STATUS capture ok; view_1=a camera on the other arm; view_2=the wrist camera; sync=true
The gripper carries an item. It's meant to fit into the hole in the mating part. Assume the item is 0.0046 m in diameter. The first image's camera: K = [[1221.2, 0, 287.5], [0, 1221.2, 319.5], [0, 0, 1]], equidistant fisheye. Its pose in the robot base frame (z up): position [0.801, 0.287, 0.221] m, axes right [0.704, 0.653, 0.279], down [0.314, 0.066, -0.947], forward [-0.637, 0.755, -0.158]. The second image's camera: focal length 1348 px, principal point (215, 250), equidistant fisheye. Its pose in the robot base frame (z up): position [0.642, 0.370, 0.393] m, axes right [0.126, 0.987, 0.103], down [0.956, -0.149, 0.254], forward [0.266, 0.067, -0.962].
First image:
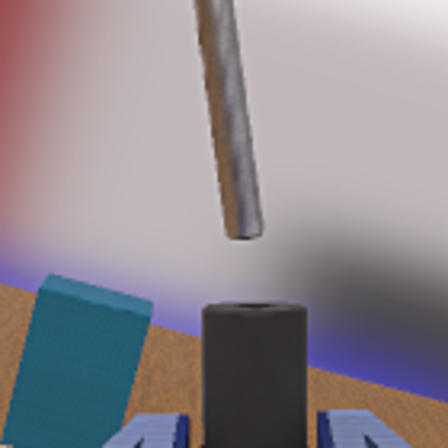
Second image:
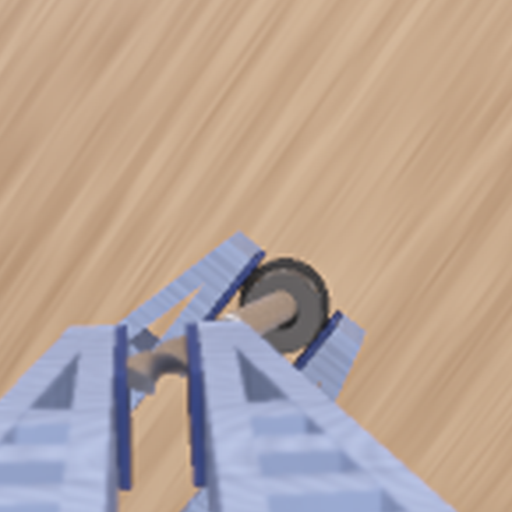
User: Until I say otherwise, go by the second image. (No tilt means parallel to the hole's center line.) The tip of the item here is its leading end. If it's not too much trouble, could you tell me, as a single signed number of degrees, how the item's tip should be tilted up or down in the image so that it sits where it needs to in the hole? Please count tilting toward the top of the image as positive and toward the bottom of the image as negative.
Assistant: -3°
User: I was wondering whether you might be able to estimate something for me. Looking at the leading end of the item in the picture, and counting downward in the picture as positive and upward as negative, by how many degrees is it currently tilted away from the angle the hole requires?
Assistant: -3°
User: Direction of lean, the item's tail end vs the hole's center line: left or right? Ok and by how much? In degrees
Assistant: 12° left
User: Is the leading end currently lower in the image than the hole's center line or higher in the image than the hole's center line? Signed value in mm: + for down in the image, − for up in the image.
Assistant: -1.8
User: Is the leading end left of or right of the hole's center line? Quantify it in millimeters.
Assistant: 0.0 mm
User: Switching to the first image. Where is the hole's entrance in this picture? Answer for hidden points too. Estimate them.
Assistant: (255, 306)
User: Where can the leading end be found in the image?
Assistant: (245, 236)
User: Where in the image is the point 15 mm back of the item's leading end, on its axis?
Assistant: (228, 110)
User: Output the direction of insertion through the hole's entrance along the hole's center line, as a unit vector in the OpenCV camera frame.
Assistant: [-0.01, 0.99, 0.10]
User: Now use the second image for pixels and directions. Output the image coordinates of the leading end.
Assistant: (281, 306)
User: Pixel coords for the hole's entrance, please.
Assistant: (282, 314)
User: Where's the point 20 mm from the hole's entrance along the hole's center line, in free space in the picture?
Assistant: (279, 326)
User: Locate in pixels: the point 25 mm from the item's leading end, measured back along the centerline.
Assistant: (236, 328)
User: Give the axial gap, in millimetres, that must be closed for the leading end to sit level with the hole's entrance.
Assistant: 8.0 mm
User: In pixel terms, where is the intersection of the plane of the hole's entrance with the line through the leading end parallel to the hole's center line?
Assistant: (282, 302)
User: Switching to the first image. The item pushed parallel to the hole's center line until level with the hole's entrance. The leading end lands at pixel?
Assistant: (245, 305)
